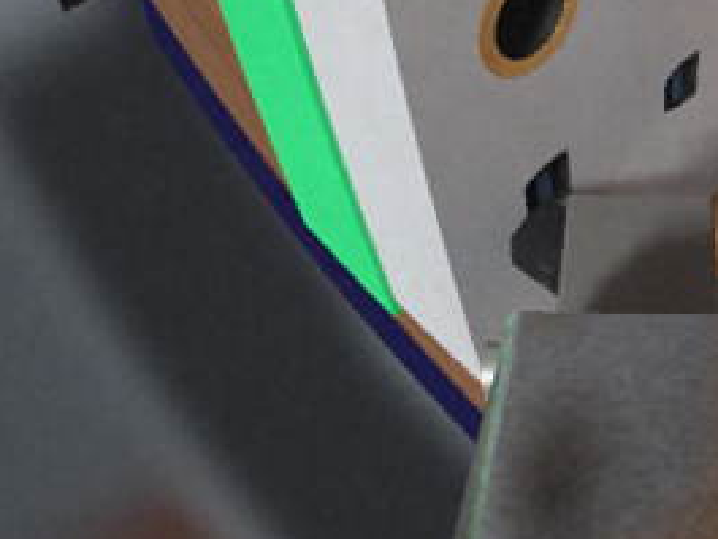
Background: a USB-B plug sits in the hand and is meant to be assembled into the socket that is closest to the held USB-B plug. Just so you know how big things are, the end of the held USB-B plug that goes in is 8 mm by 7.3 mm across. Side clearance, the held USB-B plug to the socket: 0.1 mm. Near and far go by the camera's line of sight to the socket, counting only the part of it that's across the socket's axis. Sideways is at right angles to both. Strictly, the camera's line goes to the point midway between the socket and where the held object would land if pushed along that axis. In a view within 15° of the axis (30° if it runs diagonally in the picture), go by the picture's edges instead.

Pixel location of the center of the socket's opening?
(548, 187)
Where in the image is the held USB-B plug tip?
(528, 232)
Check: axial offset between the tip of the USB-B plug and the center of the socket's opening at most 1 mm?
yes
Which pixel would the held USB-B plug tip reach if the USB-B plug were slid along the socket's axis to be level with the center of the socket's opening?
(523, 228)
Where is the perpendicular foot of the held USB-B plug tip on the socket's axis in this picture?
(553, 190)
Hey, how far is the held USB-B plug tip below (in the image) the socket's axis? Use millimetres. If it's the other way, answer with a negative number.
+6
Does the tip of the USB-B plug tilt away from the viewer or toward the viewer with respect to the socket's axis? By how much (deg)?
toward, 8.7 degrees
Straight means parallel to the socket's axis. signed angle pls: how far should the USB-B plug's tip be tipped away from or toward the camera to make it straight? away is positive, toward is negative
+8.7°
